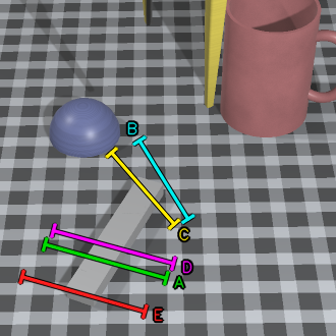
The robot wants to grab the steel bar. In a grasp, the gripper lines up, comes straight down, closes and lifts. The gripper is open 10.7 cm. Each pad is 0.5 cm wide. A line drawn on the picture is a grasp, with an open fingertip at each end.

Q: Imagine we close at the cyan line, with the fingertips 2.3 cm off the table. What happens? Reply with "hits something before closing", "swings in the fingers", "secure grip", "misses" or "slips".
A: misses
